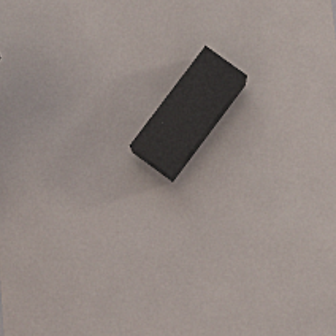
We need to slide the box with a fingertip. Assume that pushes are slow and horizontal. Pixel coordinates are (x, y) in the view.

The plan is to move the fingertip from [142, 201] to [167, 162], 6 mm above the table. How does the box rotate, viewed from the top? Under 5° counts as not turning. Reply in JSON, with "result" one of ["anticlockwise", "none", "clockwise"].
{"result": "none"}
